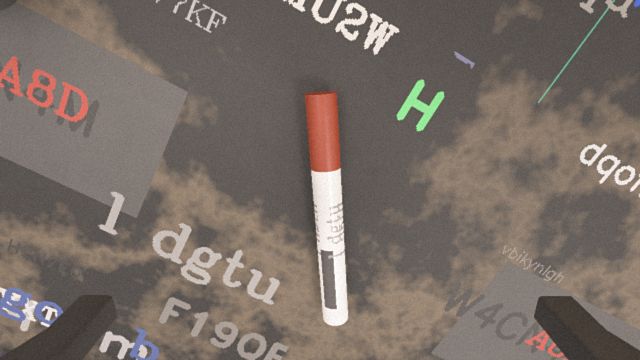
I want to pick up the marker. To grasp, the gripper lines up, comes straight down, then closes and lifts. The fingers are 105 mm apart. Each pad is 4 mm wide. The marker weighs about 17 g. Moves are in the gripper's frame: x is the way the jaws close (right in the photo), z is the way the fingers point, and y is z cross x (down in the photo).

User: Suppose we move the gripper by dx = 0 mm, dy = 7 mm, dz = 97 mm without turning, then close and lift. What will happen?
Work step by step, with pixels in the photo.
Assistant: Open fingertips: [222, 192] and [424, 192]
Their height above the table: 23 mm
Way in: clear.
Between the pads: nothing. They close 6 mm short of it.
Answer: The fingers miss it, and close on air.

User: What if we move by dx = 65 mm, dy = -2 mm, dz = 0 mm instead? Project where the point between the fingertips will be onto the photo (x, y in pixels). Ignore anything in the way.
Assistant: [586, 301]
